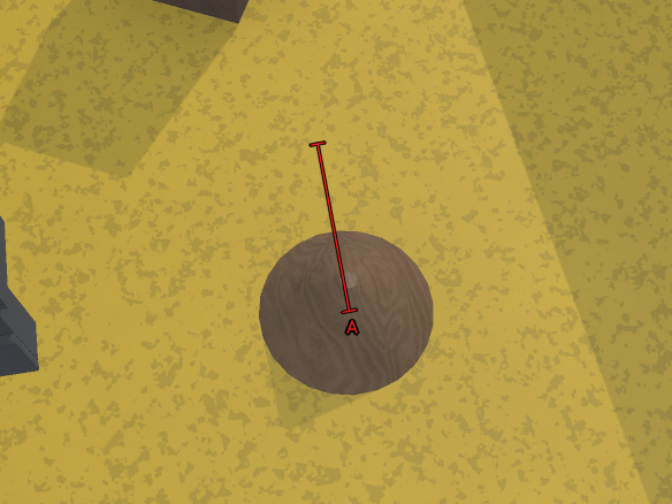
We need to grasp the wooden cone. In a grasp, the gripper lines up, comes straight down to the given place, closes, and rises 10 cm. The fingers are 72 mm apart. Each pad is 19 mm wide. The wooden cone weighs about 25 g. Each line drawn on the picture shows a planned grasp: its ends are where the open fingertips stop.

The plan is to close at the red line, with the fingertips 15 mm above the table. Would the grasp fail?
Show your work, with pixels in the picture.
Open fingertips: (317, 143) and (349, 311)
Way in: a finger hits the wooden cone at (349, 301).
Answer: Yes
